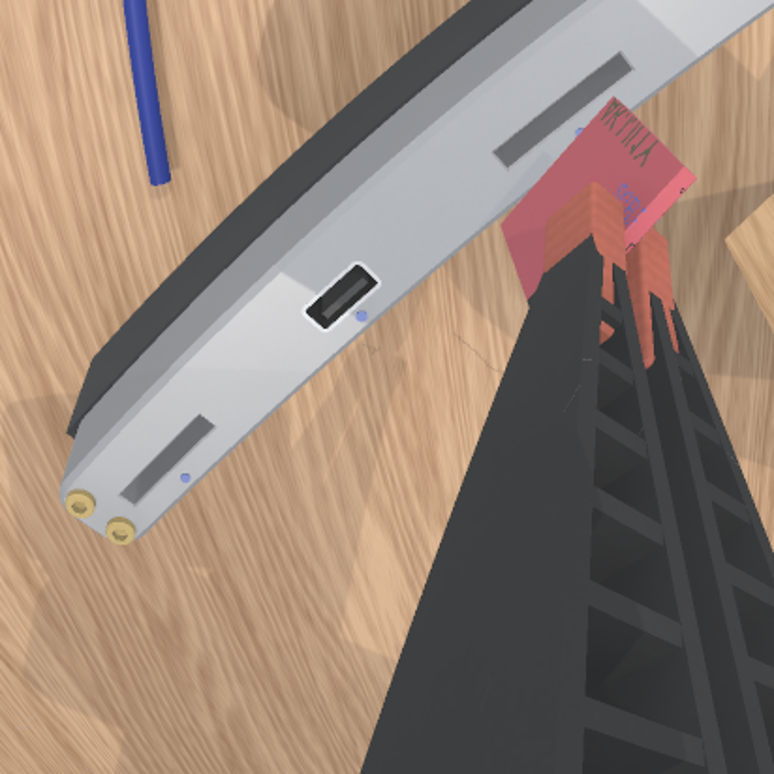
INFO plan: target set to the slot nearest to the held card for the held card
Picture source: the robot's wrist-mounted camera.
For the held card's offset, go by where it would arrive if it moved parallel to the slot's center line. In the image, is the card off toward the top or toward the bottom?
Bottom
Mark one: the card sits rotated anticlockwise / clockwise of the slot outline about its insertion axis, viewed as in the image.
anticlockwise
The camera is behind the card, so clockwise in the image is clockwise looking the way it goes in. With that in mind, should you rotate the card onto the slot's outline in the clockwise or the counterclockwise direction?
Rotate it in the clockwise direction.
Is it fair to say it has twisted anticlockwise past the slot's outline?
Yes
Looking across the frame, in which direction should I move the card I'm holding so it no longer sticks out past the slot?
To the right.
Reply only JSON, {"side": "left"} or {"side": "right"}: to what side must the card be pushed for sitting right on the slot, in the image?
{"side": "right"}
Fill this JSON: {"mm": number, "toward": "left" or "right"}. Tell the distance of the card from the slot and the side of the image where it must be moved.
{"mm": 5, "toward": "right"}
